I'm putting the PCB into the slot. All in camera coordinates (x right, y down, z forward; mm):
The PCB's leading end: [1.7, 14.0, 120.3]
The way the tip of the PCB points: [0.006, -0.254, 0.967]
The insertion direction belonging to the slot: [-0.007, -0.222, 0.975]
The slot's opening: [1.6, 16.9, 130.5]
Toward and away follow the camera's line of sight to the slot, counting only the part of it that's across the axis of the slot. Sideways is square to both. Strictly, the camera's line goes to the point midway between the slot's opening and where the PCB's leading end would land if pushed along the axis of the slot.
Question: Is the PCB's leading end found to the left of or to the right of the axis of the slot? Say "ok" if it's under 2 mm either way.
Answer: ok
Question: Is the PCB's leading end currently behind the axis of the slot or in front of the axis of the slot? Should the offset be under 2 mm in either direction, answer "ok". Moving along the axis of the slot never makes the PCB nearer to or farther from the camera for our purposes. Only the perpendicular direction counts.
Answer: in front
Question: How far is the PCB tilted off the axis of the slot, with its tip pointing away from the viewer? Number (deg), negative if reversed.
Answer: -2
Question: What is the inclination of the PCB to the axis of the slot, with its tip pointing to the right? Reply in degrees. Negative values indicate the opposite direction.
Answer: 1
